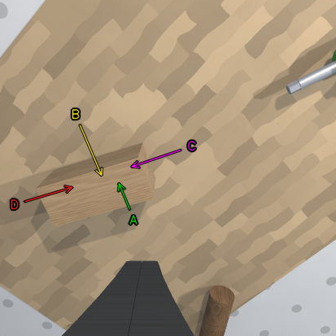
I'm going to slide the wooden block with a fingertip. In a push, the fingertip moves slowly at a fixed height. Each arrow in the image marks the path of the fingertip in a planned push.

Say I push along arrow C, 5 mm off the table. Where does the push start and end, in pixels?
From [180, 150] to [132, 166]

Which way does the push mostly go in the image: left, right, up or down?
left

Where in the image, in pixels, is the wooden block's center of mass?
[100, 183]

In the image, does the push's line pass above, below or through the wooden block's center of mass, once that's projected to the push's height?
Through it

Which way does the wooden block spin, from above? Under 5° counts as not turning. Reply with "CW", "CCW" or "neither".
neither
